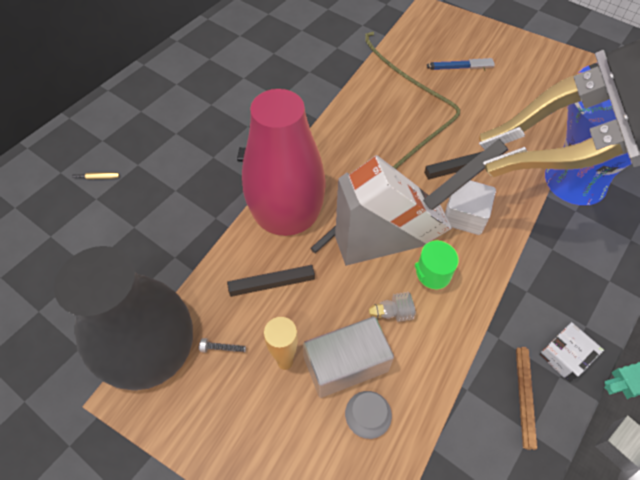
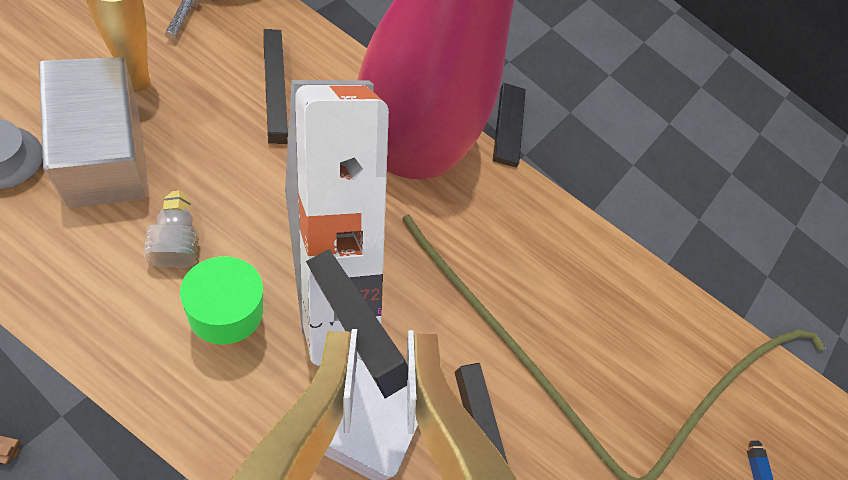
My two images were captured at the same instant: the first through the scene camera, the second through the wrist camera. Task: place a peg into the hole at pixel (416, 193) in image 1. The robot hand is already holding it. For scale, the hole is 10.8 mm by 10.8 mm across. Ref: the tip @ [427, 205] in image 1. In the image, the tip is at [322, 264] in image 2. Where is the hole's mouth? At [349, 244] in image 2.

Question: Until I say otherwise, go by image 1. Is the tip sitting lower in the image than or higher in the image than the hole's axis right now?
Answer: lower

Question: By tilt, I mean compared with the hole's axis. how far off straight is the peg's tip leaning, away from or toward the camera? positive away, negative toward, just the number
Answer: -4°

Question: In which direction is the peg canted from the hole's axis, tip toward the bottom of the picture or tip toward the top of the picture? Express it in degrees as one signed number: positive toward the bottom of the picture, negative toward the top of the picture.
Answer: 6

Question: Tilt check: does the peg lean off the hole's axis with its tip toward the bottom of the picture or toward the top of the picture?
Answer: down

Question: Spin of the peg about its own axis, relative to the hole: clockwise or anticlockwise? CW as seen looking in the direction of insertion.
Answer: anticlockwise

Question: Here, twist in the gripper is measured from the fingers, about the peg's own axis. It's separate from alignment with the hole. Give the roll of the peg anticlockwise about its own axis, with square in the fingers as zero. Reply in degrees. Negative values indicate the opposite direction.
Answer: 22
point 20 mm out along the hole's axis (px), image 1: [436, 180]
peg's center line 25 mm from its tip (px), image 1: [451, 186]
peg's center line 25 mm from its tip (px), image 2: [341, 295]
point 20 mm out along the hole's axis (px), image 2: [360, 267]
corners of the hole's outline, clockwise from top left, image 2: [336, 233], [363, 231], [362, 255], [336, 257]
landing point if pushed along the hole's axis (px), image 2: [321, 261]
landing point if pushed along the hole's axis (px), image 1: [425, 207]

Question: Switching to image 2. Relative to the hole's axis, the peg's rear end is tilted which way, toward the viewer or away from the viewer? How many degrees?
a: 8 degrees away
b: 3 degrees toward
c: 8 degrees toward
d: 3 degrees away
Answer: d

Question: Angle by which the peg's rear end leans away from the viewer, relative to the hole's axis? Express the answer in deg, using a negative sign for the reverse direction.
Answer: 3
